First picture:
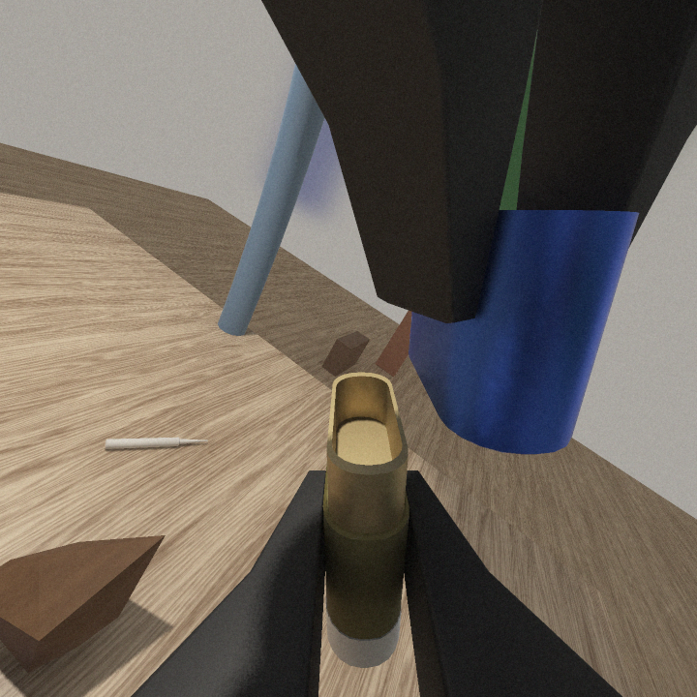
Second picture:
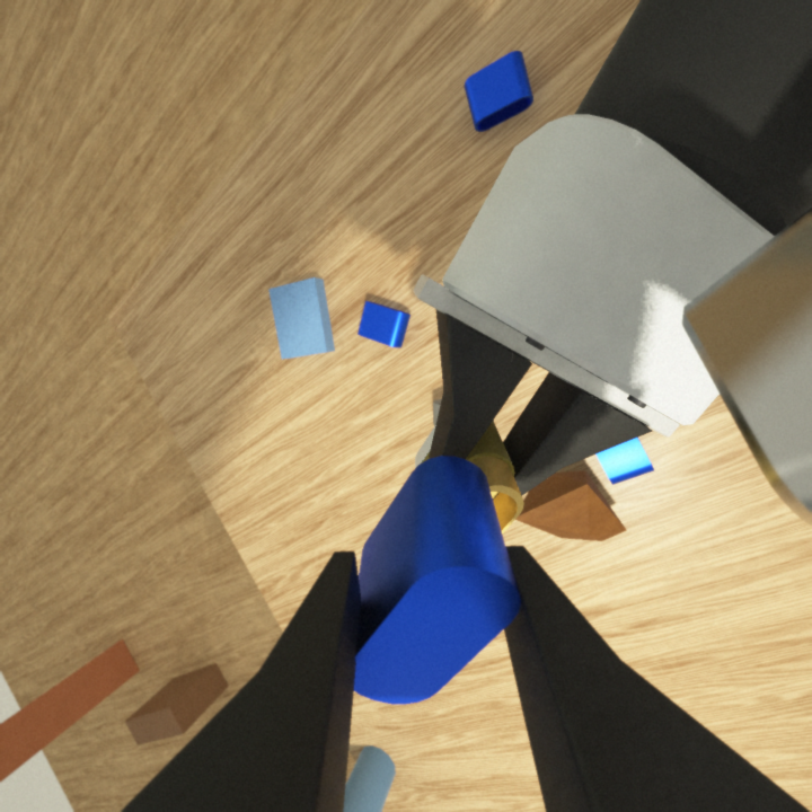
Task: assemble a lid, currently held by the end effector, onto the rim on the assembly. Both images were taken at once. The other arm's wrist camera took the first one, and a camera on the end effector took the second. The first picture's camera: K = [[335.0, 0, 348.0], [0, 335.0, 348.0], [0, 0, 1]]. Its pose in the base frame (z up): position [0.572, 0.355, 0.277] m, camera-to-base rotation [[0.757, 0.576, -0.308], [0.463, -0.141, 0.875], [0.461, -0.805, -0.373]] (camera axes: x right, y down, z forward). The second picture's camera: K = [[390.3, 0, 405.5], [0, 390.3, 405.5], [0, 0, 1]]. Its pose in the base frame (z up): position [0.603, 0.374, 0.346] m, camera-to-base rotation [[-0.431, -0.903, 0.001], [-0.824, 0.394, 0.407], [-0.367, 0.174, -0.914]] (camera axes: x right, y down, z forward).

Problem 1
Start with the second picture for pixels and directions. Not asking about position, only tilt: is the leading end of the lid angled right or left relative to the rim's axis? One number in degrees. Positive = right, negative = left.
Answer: 1.5
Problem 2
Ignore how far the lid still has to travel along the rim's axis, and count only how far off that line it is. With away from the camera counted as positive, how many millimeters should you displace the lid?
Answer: 17 mm
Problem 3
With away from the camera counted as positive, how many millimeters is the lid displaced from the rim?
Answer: -17 mm
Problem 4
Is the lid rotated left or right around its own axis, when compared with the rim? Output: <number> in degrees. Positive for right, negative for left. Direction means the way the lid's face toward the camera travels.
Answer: -1.1
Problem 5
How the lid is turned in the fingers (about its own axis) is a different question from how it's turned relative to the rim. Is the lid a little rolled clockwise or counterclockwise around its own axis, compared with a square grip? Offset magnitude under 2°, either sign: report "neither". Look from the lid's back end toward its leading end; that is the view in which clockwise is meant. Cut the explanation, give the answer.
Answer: Clockwise
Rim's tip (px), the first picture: (364, 410)
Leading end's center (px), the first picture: (471, 383)
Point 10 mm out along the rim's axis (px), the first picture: (365, 371)
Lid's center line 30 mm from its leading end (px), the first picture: (497, 223)
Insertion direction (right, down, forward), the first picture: [0.00, 0.93, 0.37]
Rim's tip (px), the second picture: (472, 535)
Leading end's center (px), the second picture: (421, 522)
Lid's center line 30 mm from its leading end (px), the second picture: (425, 637)
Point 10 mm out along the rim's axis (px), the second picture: (478, 562)
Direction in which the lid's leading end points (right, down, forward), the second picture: [0.01, -0.47, 0.88]
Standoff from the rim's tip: 10 mm
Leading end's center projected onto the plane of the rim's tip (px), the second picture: (420, 497)
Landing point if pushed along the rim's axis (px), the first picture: (464, 424)
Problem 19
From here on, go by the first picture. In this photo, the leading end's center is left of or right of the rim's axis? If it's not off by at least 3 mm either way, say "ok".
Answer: Right
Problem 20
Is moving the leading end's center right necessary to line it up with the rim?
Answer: No
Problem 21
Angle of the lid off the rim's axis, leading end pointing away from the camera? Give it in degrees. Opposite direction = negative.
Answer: -1.3
